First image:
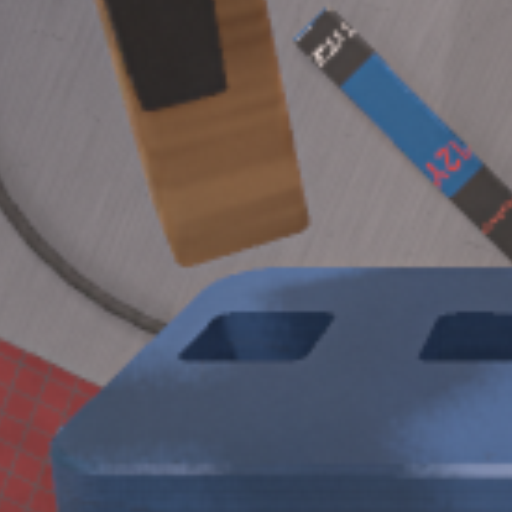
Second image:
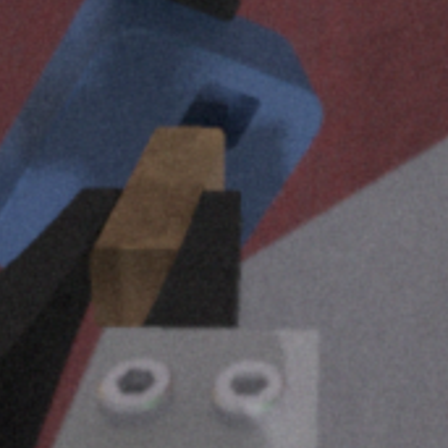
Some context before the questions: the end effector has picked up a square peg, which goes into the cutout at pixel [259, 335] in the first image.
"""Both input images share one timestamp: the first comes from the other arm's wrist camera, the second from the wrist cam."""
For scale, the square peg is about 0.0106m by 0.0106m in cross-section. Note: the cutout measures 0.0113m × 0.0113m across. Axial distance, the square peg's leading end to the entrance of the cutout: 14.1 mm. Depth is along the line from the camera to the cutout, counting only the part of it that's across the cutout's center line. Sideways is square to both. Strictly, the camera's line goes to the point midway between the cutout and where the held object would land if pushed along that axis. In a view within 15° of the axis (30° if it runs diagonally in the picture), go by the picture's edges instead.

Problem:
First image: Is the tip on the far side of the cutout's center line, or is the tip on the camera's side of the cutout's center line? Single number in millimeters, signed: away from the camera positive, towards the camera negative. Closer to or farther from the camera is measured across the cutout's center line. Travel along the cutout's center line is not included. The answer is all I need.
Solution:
-7

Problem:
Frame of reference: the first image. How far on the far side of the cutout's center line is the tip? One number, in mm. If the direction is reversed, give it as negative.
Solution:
-7

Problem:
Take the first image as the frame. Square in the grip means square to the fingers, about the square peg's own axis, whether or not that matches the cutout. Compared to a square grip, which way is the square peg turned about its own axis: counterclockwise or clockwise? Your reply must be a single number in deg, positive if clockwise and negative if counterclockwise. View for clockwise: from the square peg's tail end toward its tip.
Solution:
0

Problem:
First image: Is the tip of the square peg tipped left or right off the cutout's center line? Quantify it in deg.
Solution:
6° right

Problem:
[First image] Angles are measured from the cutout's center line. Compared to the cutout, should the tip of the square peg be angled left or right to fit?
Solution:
Left.

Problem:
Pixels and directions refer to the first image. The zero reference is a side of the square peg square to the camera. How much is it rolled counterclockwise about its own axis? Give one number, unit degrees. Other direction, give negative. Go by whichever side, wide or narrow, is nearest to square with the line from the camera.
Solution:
6

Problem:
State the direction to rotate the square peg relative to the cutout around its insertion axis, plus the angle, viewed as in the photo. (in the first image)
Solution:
clockwise, 31°

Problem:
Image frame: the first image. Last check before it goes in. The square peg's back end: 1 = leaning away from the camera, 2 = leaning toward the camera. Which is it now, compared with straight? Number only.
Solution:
2

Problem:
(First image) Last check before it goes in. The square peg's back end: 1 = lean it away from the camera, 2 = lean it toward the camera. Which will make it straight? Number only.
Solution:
1

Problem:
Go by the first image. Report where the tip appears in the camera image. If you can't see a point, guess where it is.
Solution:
[231, 212]

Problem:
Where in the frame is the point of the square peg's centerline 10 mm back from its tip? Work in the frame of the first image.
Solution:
[206, 112]

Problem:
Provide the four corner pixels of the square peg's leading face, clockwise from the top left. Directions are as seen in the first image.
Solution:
[149, 196], [277, 160], [314, 228], [179, 270]

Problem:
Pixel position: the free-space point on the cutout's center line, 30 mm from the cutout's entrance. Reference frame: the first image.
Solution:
[230, 7]

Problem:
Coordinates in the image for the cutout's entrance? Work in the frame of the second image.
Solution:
[218, 116]

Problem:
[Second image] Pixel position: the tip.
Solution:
[189, 159]

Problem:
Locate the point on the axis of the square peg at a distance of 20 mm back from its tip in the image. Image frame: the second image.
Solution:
[160, 231]

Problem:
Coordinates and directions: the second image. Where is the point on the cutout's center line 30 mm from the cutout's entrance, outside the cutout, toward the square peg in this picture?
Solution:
[255, 235]

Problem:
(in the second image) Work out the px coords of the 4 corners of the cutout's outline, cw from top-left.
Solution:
[206, 78], [264, 100], [230, 153], [172, 133]

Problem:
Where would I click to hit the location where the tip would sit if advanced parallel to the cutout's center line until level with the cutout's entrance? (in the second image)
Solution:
[176, 109]

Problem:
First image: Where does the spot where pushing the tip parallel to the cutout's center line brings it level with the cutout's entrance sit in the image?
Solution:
[245, 370]

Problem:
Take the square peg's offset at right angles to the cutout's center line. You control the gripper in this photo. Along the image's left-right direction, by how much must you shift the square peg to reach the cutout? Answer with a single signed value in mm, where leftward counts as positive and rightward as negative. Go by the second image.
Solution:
-6 mm

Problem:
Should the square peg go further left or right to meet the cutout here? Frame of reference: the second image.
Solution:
right

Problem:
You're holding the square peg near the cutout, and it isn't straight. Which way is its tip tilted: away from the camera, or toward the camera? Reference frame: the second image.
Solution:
away

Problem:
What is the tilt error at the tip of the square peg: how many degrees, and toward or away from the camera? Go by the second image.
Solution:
14° away from the camera
